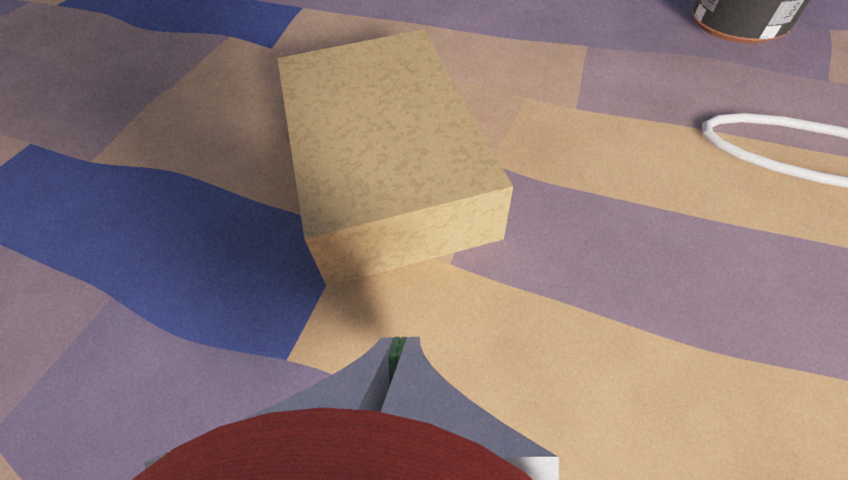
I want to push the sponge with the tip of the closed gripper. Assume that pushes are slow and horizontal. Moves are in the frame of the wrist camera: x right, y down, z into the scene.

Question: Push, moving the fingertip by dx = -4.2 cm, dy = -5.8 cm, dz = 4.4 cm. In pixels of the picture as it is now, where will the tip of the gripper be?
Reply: (300, 183)

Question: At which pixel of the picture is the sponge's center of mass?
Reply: (381, 141)

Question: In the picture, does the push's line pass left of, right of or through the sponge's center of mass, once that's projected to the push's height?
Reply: Left of it

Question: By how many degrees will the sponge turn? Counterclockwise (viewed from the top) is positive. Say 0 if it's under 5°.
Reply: -26
